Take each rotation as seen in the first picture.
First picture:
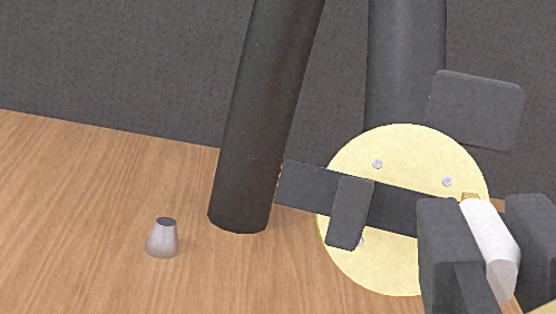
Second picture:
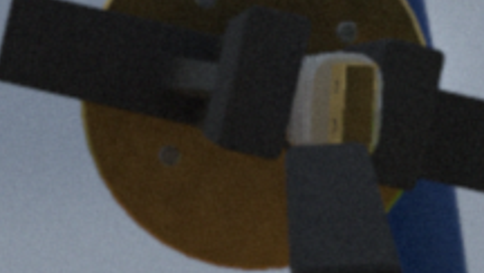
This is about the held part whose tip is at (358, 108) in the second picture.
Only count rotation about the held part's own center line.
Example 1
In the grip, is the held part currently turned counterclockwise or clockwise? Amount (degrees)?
10 degrees clockwise
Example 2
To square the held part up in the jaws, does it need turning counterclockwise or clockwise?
Counterclockwise
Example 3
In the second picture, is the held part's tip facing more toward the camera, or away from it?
Toward
